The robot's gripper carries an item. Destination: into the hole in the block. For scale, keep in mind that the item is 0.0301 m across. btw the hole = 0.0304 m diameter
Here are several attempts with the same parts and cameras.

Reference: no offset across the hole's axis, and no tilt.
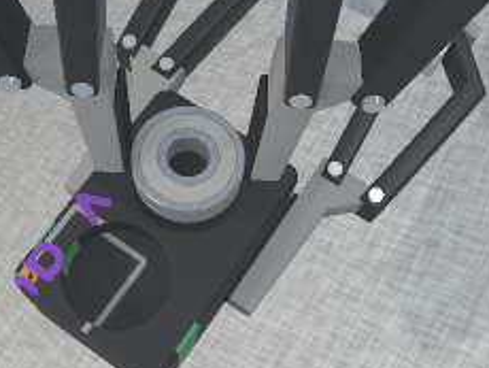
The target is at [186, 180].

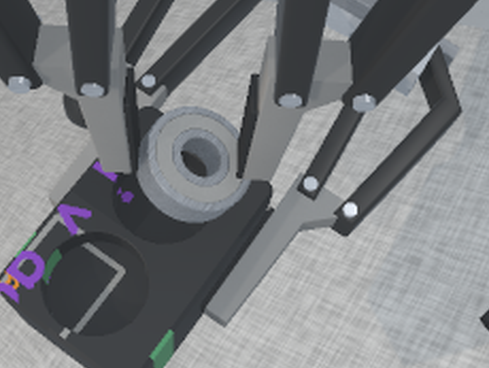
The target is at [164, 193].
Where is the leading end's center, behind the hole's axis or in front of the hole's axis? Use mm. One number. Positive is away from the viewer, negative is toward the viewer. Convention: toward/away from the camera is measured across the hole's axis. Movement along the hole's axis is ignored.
0.3
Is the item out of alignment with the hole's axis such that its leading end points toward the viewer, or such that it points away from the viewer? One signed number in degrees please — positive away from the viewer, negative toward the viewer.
0
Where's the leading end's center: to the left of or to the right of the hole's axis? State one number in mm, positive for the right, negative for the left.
6.5
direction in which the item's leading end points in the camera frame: [-0.39, 0.38, 0.84]

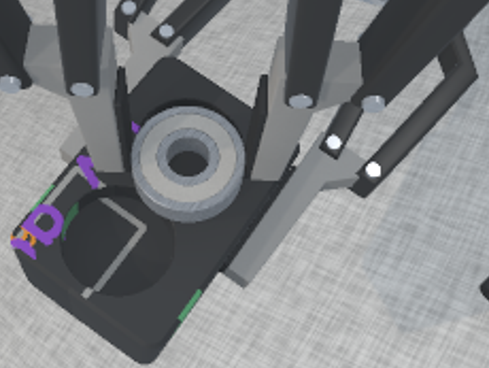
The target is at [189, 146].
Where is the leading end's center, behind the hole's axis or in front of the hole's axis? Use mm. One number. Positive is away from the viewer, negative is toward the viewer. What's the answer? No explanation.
-7.6
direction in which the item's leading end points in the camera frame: [-0.01, 0.39, 0.92]

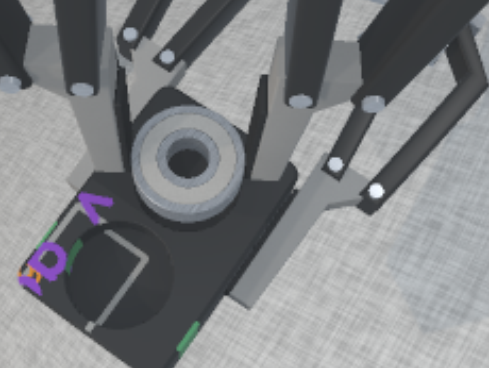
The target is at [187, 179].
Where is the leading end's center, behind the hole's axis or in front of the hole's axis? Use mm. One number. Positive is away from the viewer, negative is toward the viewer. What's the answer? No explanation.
0.1
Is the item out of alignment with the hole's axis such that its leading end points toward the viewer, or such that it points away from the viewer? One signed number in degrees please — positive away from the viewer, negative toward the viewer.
0
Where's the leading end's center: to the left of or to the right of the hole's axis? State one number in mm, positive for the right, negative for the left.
0.0
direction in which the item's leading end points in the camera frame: [-0.01, 0.32, 0.95]

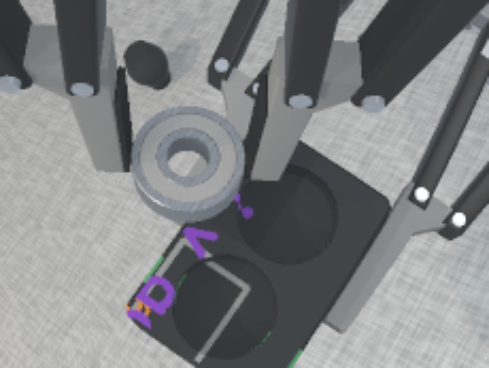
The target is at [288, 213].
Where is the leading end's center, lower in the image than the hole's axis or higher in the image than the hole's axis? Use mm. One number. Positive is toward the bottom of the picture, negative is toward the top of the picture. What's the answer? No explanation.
-7.7
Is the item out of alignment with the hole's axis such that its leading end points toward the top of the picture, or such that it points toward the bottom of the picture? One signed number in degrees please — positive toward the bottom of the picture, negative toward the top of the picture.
6
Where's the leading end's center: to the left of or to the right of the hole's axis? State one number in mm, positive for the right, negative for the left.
-29.9
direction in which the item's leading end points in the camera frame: [-0.03, 0.38, 0.92]

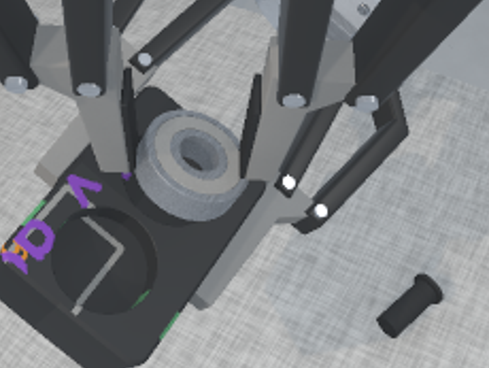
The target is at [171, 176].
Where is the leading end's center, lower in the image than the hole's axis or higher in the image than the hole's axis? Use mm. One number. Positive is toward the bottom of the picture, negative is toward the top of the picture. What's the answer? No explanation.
5.9
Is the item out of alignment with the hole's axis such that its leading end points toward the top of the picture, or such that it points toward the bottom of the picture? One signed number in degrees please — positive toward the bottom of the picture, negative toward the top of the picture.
15
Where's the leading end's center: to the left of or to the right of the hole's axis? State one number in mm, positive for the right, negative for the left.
-2.2
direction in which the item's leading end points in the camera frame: [-0.39, 0.57, 0.72]
